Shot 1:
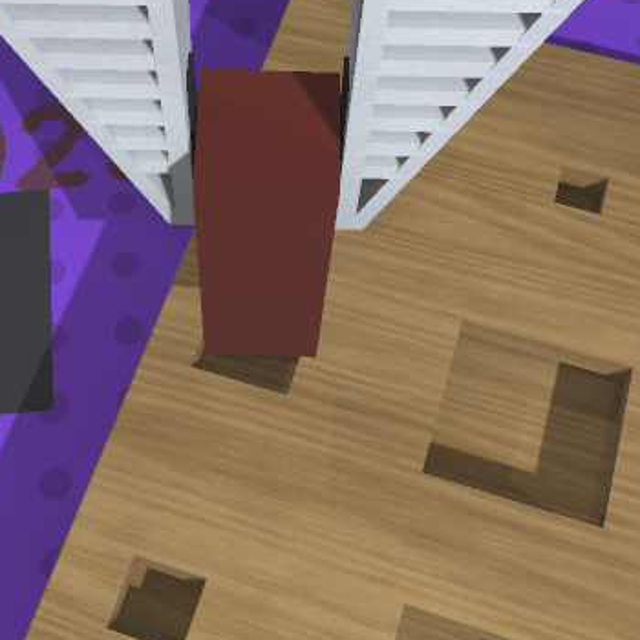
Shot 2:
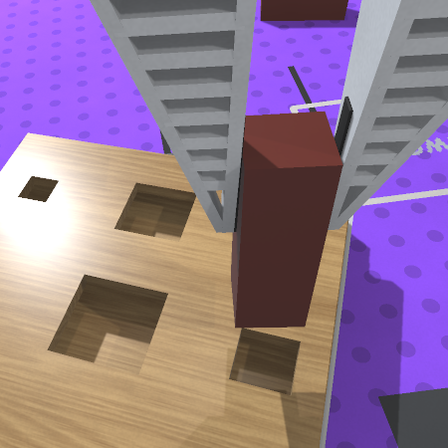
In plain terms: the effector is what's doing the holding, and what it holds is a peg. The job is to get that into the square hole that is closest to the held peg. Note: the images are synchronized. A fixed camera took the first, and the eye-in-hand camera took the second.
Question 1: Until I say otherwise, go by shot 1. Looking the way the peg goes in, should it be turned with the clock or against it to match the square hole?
With it
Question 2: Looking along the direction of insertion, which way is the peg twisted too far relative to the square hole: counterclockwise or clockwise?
counterclockwise
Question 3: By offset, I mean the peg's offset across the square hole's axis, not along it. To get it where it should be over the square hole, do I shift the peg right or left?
left
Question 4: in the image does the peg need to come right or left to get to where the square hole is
left
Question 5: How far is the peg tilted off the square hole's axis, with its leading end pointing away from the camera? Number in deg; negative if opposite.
+3.9
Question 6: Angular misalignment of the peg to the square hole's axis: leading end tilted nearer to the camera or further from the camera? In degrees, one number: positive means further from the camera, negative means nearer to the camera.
+3.9
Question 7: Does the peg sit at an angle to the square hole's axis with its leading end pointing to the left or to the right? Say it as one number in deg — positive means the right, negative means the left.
-0.6
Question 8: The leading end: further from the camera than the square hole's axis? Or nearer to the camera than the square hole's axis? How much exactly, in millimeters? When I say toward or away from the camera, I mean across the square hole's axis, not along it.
nearer, 6 mm
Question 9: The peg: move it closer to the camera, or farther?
Farther
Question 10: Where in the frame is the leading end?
(261, 304)
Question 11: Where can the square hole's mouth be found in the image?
(254, 337)
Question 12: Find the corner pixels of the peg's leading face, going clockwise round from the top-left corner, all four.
(210, 253), (317, 257), (316, 357), (204, 353)
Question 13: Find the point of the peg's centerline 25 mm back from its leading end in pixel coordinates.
(264, 234)
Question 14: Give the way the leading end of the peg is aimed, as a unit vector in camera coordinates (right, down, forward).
[0.02, 0.46, 0.89]
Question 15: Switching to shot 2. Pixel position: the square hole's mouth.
(265, 360)
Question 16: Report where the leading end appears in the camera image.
(266, 300)
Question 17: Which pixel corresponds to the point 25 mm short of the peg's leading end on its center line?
(274, 237)
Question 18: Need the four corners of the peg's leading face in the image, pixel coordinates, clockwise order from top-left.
(230, 275), (294, 274), (305, 327), (235, 328)
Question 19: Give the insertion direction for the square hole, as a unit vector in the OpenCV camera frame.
[0.09, 0.62, 0.78]
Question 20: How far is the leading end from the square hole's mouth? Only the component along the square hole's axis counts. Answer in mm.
24 mm
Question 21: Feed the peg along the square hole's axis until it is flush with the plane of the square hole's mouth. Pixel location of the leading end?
(258, 342)
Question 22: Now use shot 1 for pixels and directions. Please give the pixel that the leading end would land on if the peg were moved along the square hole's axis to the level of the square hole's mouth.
(261, 367)
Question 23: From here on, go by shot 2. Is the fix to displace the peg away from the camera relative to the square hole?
No
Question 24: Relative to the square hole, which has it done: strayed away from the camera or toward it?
away
